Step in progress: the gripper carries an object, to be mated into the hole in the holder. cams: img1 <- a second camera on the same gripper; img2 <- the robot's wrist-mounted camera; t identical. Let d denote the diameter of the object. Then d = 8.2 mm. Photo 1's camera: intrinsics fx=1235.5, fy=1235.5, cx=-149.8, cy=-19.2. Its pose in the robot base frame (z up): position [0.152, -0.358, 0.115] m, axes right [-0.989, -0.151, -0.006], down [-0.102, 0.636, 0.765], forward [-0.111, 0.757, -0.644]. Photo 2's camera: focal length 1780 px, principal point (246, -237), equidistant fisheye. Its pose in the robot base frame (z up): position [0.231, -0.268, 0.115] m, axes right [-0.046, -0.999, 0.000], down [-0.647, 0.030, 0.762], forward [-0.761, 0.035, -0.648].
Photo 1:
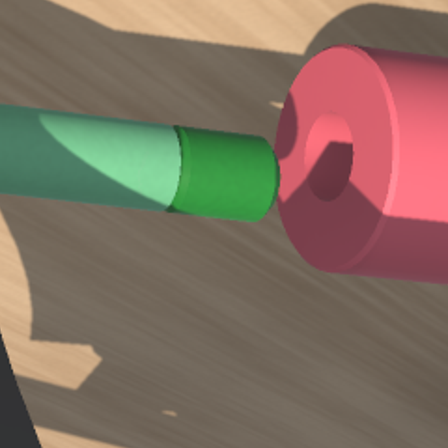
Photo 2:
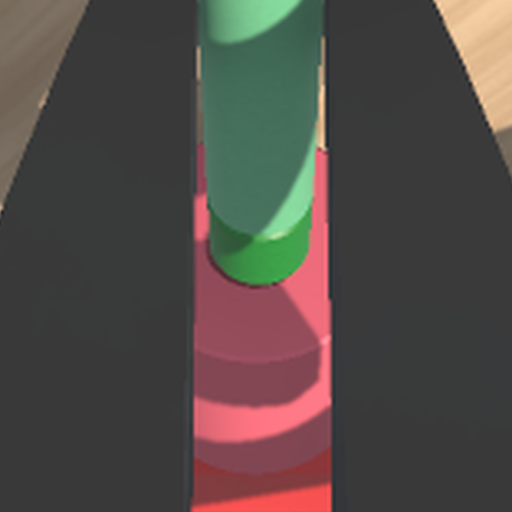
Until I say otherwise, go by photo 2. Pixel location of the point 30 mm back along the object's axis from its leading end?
(260, 54)
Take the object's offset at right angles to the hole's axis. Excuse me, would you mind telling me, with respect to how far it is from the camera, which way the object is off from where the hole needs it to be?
Too near the camera
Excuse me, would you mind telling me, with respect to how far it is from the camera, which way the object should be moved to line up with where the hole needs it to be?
Farther from the camera
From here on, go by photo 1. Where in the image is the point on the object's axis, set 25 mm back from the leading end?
(11, 149)
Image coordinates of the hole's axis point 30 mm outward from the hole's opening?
(35, 121)
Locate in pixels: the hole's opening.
(328, 156)
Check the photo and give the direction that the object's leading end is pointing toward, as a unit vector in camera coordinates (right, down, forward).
[0.98, 0.13, 0.14]
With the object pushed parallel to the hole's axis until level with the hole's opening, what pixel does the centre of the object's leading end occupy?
(339, 188)
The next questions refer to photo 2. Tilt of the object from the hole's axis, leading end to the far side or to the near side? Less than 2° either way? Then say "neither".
neither
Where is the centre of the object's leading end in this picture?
(259, 244)
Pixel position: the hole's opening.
(255, 242)
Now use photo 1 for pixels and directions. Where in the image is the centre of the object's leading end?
(264, 179)
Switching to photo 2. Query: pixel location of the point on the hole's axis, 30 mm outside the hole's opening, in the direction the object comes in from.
(256, 67)
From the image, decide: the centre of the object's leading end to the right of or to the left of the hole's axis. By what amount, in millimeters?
right, 0.4 mm
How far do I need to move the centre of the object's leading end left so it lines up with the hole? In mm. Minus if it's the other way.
0.4
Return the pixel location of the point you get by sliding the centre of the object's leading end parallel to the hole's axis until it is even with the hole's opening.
(259, 281)
